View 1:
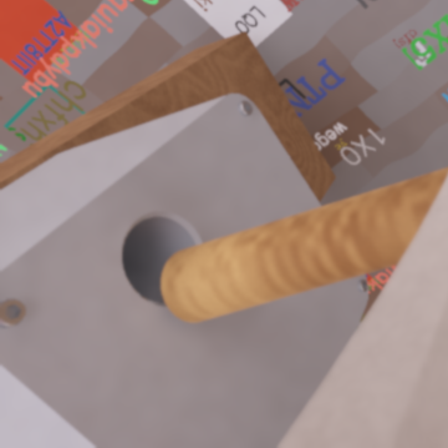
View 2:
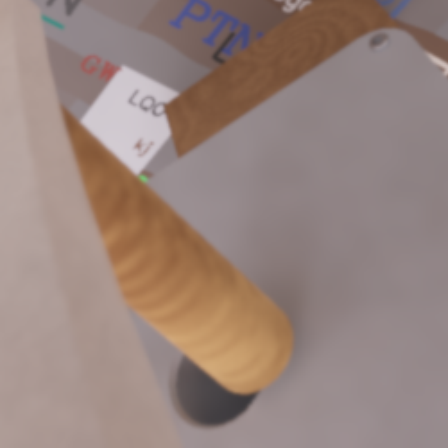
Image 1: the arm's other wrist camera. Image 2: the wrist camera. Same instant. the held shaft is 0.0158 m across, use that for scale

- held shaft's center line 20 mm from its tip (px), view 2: [179, 282]
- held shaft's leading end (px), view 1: [193, 284]
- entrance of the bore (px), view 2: [216, 369]
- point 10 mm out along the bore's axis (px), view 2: [181, 339]
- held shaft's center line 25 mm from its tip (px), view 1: [296, 253]
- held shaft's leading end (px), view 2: [251, 346]
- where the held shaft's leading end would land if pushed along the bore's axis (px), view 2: [254, 349]
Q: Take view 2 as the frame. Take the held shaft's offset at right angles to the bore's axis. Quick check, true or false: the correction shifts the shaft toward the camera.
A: False
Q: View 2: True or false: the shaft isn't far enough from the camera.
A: True
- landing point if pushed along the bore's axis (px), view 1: [189, 286]
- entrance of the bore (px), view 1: [167, 257]
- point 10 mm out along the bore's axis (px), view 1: [208, 245]
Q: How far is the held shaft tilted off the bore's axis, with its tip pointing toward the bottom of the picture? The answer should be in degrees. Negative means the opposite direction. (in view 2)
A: 0
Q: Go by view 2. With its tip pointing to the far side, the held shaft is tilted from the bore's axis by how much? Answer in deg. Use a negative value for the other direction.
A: 0
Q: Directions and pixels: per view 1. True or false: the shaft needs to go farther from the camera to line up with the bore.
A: False
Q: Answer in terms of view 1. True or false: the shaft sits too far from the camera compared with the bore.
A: True
